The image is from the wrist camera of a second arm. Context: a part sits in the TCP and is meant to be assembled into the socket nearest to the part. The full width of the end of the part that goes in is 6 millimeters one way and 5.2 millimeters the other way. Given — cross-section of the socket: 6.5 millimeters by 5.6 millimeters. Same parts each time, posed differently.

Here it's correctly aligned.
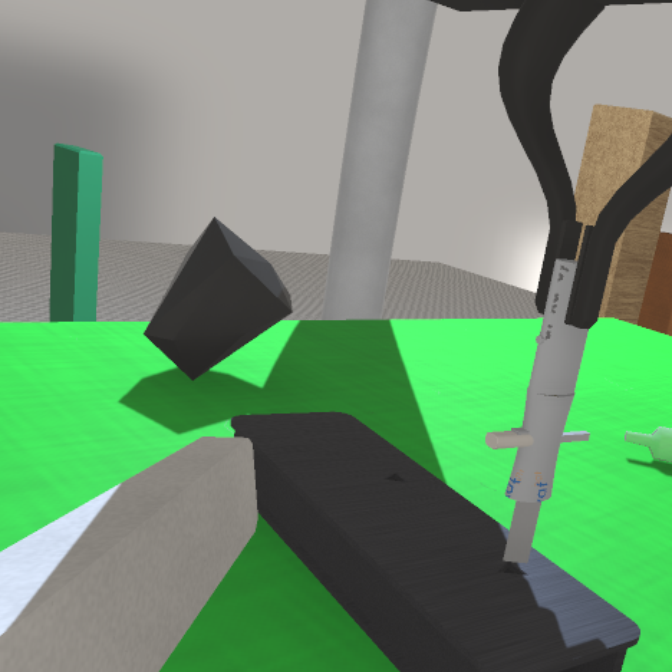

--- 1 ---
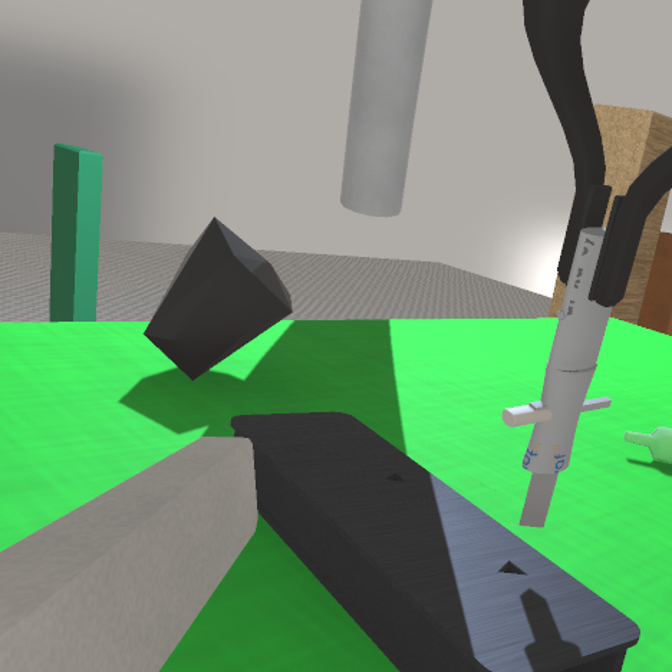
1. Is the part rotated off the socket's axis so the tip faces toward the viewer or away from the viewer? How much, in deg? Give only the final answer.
11° away
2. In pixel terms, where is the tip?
(530, 522)

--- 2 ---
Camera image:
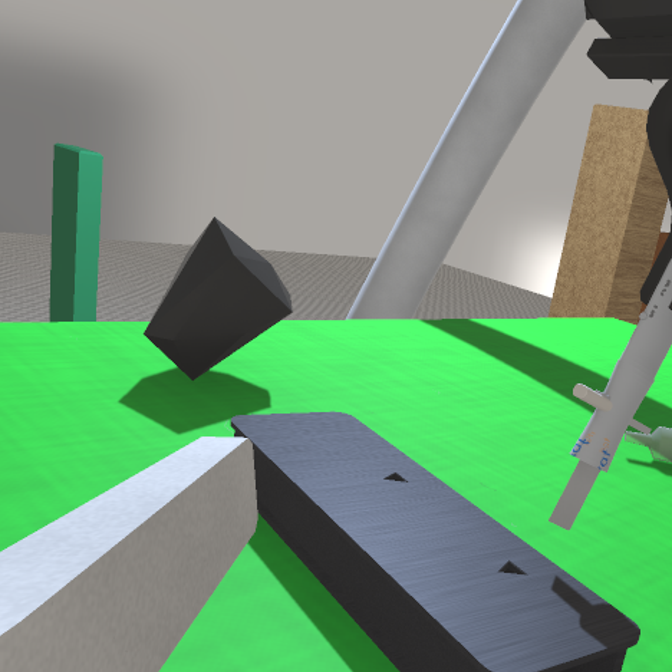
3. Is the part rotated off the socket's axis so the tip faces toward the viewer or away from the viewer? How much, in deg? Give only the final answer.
16° toward
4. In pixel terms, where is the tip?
(556, 524)

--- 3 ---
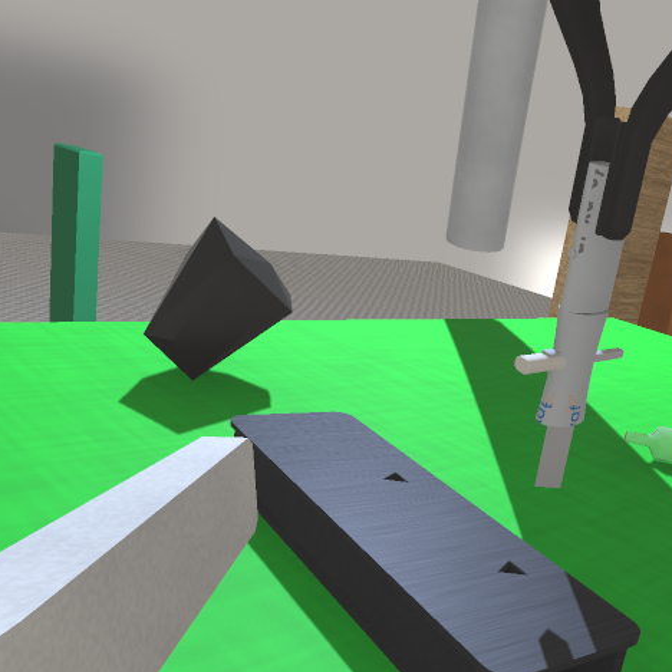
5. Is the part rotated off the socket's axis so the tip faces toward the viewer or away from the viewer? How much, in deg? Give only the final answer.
8° away
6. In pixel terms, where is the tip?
(545, 483)

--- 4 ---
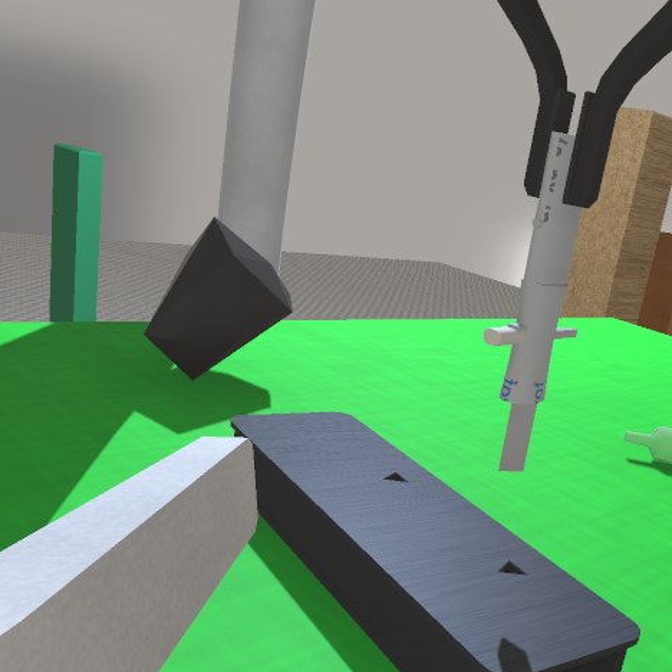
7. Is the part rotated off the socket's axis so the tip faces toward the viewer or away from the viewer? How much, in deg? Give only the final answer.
1° away
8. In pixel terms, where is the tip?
(508, 468)

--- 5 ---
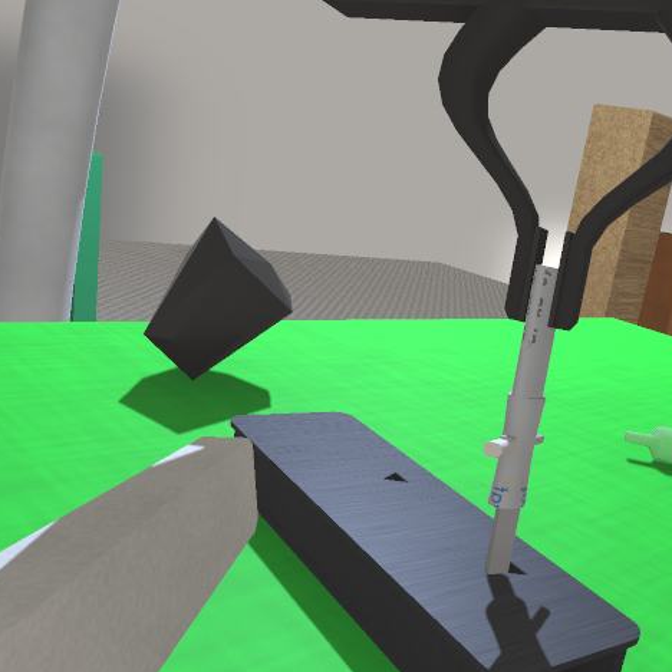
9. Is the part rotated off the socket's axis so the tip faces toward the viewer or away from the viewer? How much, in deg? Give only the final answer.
8° toward
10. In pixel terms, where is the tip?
(493, 571)

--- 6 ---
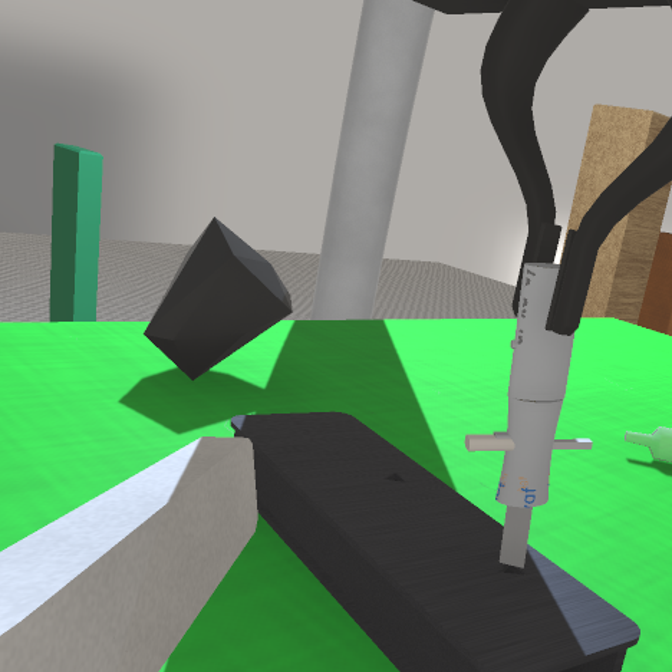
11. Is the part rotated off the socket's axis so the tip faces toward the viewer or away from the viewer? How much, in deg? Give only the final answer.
4° away
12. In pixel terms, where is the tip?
(513, 561)

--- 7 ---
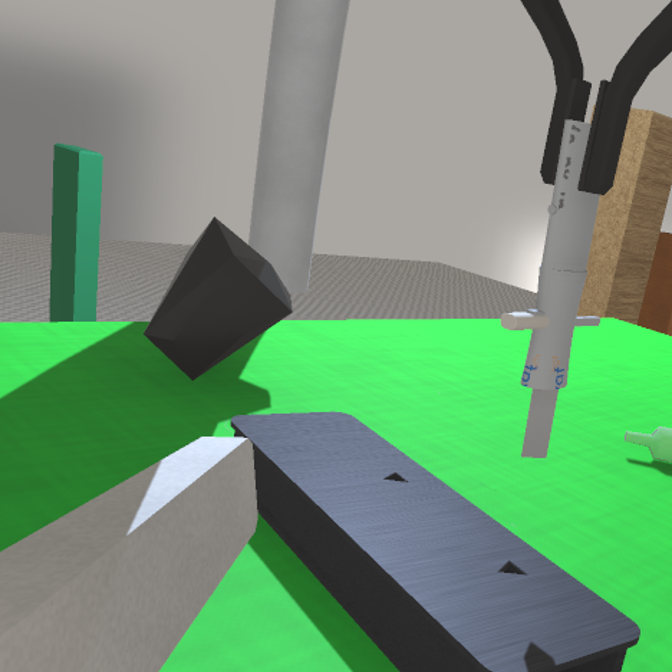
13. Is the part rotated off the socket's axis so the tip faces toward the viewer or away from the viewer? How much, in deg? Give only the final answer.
0°
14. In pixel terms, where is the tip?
(531, 455)
